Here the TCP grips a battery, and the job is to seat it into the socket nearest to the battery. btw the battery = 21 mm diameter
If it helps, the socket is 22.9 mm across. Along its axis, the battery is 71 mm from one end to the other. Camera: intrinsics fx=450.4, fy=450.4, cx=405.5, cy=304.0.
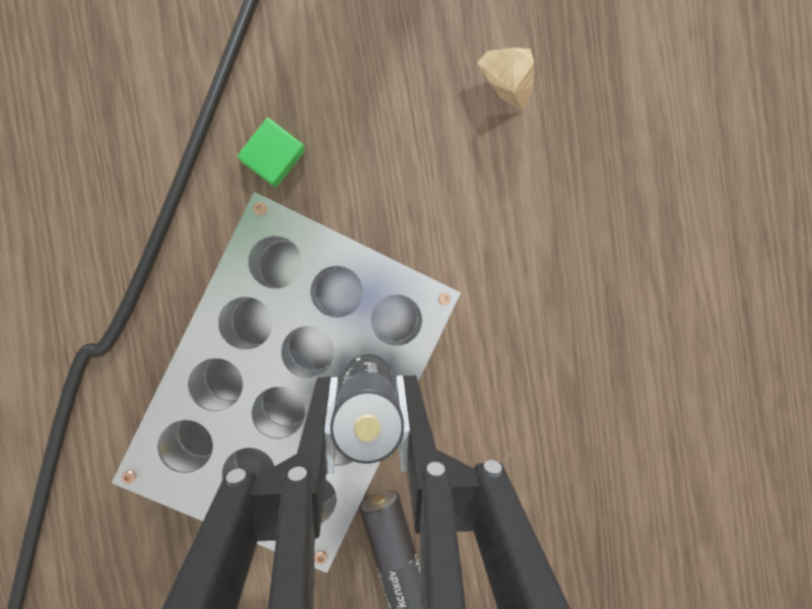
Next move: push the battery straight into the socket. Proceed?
Yes. It's lined up and straight, so push it straight in.

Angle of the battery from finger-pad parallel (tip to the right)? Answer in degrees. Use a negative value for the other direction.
0
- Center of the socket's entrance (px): (368, 380)
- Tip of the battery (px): (367, 380)
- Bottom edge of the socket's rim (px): (368, 405)
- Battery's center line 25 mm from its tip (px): (367, 392)
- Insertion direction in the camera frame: [-0.09, -0.02, 1.00]
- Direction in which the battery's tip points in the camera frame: [-0.09, -0.02, 1.00]
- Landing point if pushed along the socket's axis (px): (367, 379)
